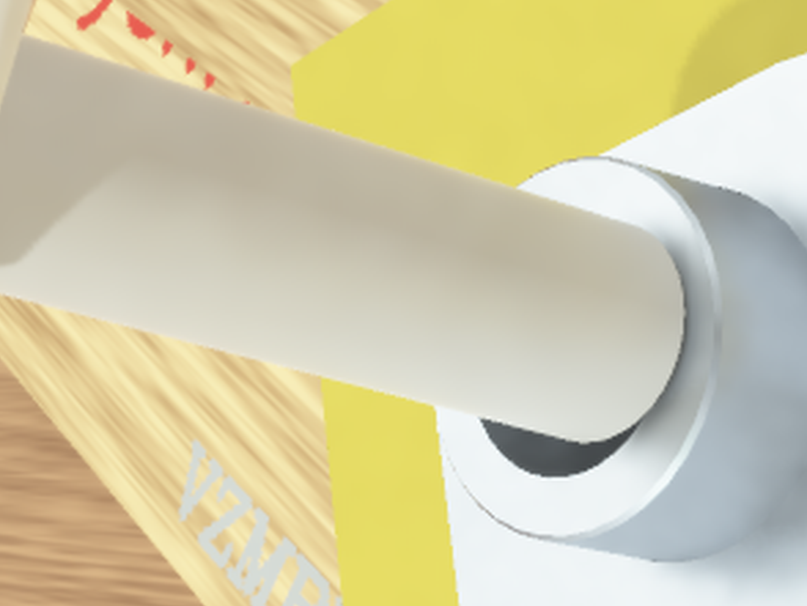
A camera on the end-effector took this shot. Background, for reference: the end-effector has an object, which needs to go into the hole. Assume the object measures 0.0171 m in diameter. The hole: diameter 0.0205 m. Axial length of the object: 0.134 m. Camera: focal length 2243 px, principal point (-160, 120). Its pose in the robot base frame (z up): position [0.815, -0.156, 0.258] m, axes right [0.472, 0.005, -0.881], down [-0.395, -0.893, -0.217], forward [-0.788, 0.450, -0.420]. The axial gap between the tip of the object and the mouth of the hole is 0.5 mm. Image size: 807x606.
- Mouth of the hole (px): (563, 345)
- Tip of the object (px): (596, 330)
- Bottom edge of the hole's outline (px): (533, 474)
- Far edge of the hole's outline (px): (474, 323)
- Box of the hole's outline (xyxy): [469, 215, 666, 476]
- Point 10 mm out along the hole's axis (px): (464, 321)
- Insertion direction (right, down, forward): [0.88, 0.22, 0.42]
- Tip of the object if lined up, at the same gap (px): (558, 344)

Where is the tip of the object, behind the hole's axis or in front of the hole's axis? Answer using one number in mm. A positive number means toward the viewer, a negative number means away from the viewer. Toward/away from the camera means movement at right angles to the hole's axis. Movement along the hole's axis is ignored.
3.5

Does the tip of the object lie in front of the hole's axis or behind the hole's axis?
In front

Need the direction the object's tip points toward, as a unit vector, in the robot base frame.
[0.00, -0.04, -1.00]

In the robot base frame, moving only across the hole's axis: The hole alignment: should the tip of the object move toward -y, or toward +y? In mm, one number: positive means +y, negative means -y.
0.3

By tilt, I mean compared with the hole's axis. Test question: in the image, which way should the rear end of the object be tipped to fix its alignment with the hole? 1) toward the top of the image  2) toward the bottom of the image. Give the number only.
2

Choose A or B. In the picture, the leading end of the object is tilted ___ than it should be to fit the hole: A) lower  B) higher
A
